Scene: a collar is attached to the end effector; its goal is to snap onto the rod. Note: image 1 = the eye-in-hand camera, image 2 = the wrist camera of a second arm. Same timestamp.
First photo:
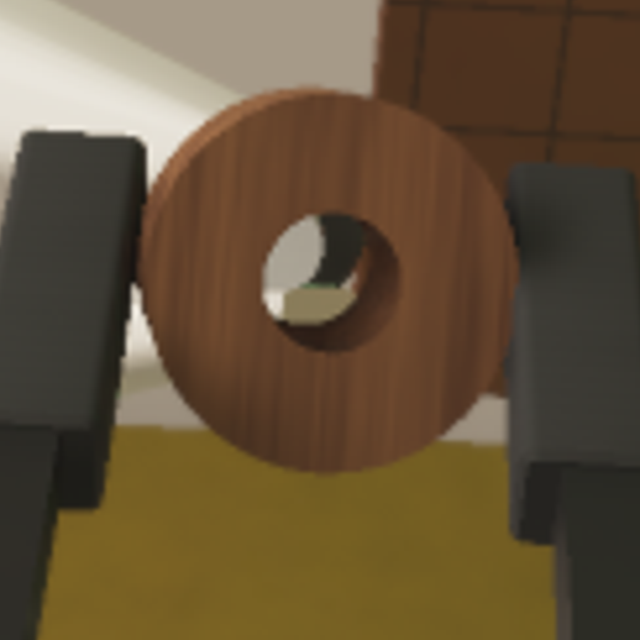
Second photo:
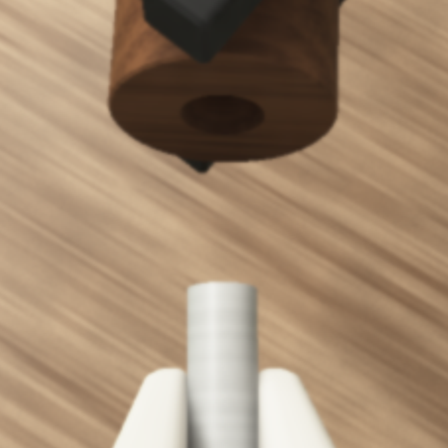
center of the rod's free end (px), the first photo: (277, 246)
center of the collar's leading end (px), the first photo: (306, 259)
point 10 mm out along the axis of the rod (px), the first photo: (275, 251)
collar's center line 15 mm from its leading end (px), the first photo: (332, 282)
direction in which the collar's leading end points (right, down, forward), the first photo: [-0.09, 0.06, 0.99]
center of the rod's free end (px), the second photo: (222, 289)
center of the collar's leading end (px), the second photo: (222, 115)
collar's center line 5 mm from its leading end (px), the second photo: (224, 70)
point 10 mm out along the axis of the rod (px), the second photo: (222, 187)
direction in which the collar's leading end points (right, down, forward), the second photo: [-0.05, 0.95, -0.29]
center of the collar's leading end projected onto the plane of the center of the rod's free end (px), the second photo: (223, 294)
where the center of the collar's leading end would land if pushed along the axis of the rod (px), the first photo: (307, 250)
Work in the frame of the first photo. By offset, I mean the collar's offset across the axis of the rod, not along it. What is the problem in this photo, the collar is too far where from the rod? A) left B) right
B
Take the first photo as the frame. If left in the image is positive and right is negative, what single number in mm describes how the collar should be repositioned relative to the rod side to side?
+2 mm
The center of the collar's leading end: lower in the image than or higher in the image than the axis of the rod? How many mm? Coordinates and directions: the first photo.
0 mm
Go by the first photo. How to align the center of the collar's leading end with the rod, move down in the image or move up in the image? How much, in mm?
0 mm
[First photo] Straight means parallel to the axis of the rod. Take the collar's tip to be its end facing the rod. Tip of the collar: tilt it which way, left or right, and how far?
6° to the right
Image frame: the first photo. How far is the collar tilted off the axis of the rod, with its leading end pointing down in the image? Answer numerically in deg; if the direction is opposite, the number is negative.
-3
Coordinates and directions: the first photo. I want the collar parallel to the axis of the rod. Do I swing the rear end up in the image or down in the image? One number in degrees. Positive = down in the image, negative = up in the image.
-3
